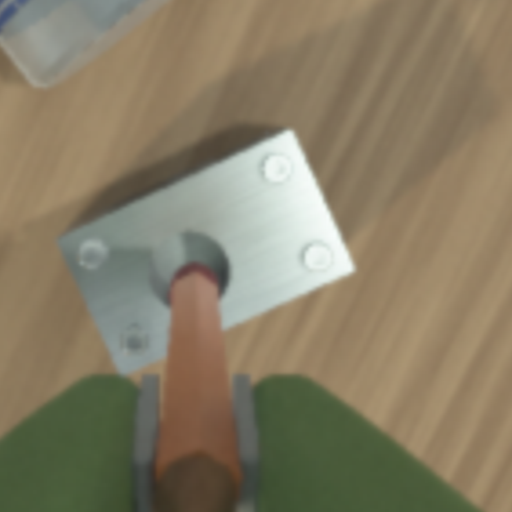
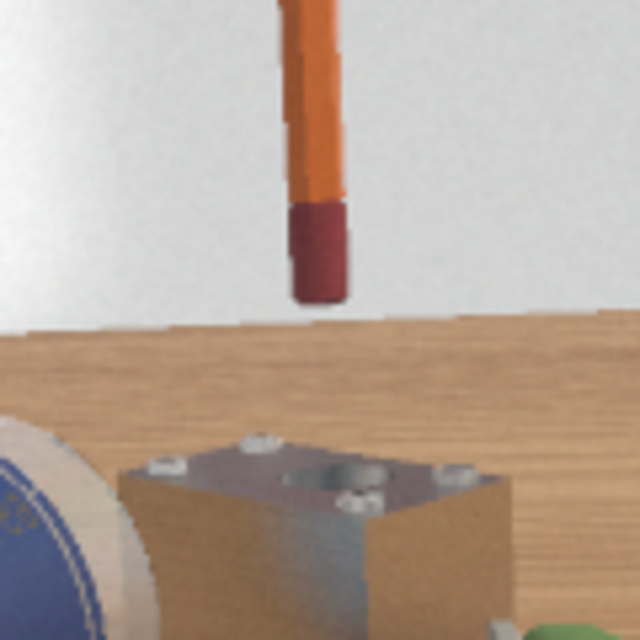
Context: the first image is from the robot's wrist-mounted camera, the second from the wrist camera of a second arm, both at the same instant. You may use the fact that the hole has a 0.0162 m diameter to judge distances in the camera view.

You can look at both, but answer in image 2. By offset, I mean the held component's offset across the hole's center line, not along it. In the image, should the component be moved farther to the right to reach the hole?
Yes
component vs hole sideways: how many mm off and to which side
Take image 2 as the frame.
1.3 mm, left
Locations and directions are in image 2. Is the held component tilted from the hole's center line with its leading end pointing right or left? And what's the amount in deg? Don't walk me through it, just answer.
0°
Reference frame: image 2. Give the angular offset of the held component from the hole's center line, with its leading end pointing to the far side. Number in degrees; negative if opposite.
0
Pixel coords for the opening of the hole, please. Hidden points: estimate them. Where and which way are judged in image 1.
(189, 272)
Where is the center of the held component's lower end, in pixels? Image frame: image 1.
(194, 284)
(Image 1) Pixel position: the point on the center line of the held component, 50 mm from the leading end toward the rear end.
(194, 332)
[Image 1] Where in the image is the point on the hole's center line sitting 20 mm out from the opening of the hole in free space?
(188, 286)
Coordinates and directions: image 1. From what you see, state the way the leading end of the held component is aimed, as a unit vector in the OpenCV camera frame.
[0.00, -0.14, 0.99]
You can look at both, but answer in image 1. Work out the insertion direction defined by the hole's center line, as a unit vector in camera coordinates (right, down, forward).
[0.00, -0.14, 0.99]
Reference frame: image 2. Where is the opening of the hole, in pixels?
(337, 476)
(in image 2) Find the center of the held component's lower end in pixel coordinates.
(321, 303)
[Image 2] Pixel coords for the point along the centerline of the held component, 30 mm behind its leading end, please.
(311, 86)
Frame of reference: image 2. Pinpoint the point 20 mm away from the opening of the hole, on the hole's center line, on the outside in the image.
(332, 338)
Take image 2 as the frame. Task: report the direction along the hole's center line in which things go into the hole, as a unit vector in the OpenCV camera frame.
[0.06, 0.97, 0.23]
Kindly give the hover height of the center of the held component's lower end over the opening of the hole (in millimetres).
25.0 mm
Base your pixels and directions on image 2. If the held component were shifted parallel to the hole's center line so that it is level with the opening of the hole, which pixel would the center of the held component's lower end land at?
(328, 476)
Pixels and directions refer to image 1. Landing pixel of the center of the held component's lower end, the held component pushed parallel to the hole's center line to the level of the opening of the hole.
(194, 267)
